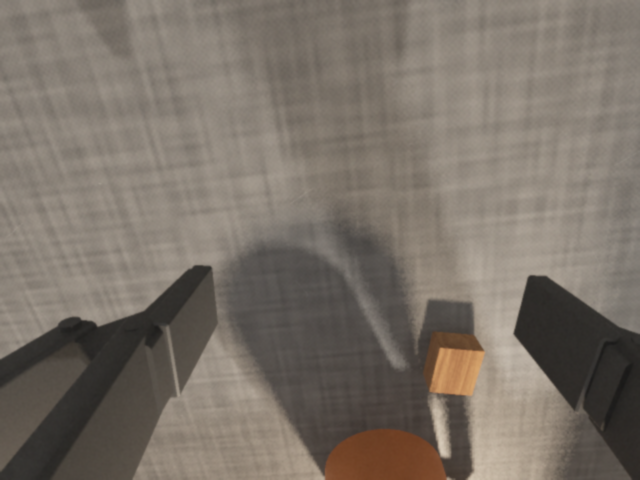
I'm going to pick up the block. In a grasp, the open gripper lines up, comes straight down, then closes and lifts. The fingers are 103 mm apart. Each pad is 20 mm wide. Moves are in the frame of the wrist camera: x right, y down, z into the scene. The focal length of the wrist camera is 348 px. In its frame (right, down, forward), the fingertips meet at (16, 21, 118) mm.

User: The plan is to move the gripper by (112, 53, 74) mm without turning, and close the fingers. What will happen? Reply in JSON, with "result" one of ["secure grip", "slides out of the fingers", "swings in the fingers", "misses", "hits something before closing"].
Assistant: {"result": "hits something before closing"}

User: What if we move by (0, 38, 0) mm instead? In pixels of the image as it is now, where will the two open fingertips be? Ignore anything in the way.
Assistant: (215, 406) and (519, 419)

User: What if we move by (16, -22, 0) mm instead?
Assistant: (262, 233) and (566, 241)
